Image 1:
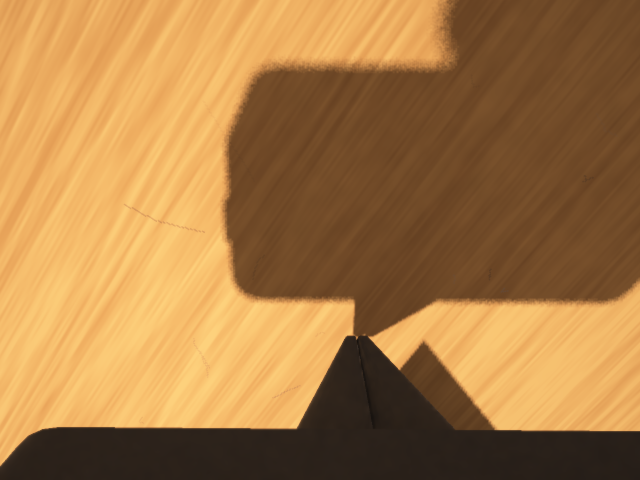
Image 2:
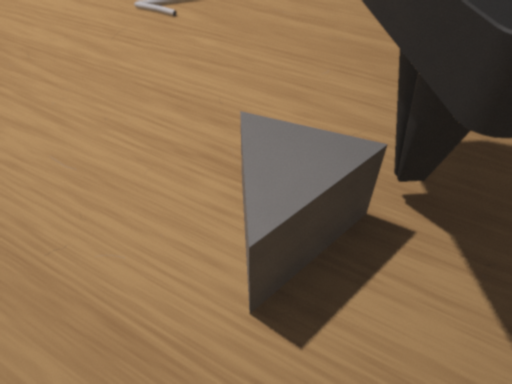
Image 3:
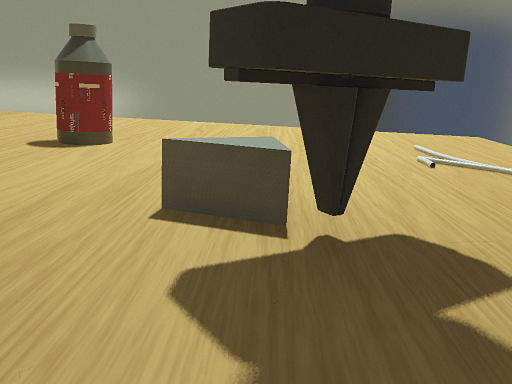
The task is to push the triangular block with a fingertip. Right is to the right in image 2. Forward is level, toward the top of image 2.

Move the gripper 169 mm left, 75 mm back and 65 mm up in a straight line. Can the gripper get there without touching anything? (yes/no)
no
